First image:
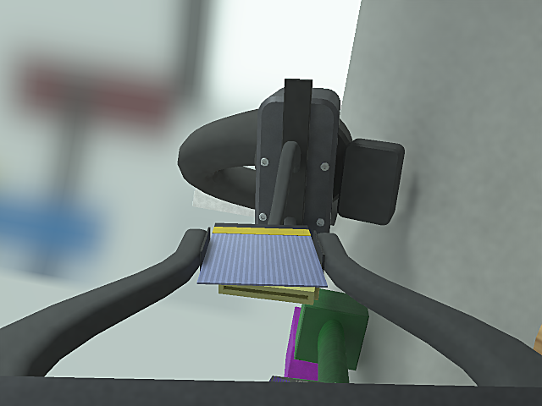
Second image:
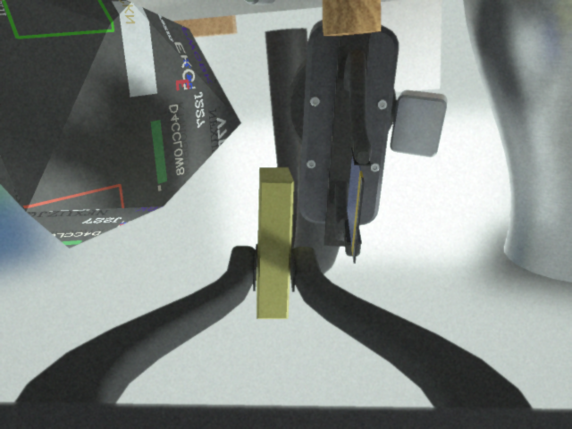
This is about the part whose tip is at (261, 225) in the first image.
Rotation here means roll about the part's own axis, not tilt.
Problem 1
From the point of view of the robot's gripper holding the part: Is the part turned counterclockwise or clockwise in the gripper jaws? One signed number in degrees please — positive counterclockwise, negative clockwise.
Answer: 0
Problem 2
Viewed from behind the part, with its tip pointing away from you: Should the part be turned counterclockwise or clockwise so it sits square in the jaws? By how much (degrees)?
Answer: 0°
